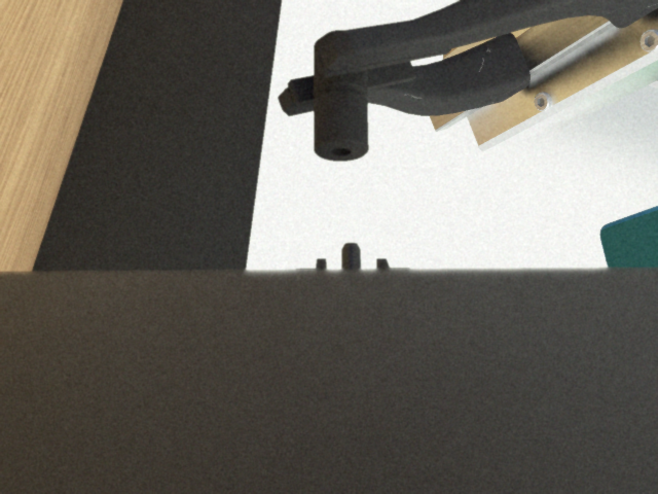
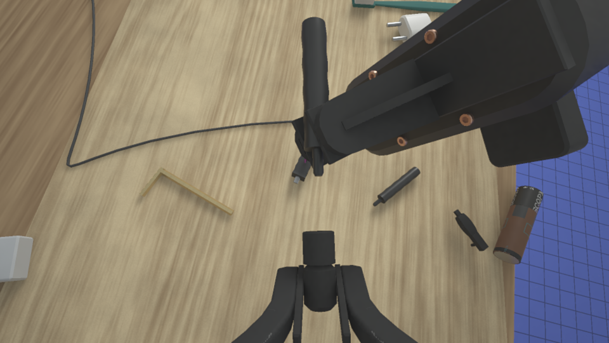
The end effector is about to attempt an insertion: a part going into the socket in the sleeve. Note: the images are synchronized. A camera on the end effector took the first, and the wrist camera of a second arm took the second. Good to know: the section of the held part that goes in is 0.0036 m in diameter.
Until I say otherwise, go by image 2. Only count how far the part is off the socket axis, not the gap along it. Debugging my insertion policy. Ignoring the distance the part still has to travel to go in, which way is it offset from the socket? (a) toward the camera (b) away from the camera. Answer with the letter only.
a
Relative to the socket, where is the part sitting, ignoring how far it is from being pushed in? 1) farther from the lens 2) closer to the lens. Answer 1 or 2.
2
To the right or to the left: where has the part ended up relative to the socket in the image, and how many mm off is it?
To the right, 1 mm
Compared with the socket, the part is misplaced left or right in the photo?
Right
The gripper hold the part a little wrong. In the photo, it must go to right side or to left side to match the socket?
Left side
